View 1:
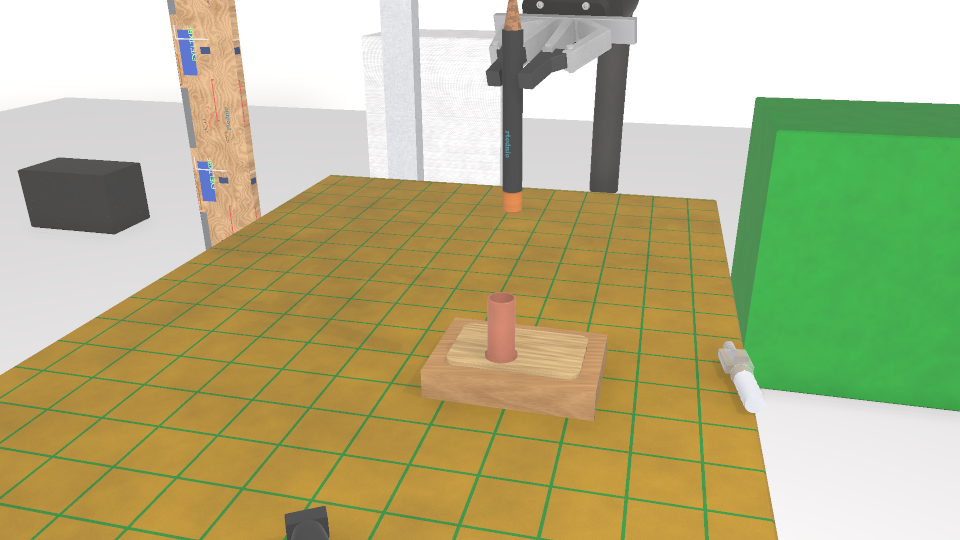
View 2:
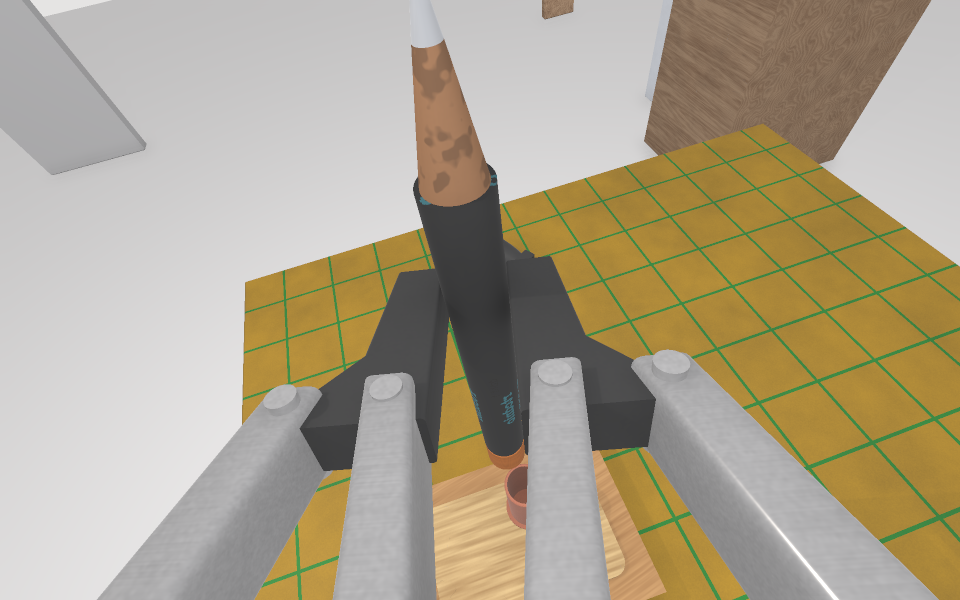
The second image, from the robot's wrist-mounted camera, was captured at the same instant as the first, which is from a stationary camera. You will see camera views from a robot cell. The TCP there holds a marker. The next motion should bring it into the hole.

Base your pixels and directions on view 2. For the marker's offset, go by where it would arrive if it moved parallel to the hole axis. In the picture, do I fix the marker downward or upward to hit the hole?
Fix it upward in the picture.

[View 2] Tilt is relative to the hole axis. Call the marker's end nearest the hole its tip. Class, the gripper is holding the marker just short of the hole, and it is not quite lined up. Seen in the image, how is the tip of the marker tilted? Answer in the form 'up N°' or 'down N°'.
down 2°

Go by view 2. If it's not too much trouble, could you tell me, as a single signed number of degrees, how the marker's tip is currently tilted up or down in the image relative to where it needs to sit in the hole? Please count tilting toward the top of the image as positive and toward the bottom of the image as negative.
-2°

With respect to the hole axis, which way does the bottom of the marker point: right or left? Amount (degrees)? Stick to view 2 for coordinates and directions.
0 degrees
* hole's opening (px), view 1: (501, 297)
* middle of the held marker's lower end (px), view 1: (512, 210)
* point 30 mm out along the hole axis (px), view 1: (502, 258)
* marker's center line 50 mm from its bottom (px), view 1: (512, 137)
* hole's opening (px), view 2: (525, 484)
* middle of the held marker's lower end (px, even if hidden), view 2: (506, 452)
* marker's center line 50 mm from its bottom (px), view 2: (494, 386)
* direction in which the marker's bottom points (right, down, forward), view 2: [0.12, 0.61, 0.78]
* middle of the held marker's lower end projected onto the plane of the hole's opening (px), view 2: (515, 495)
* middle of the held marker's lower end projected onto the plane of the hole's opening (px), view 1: (511, 296)

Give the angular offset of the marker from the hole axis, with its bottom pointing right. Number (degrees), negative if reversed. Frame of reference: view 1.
1

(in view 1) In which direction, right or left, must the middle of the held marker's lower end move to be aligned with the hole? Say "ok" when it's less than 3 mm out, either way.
left

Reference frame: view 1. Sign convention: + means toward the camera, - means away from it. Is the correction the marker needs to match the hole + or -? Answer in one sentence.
The correction is +.

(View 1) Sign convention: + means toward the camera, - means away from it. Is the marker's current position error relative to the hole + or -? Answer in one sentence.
The error is -.
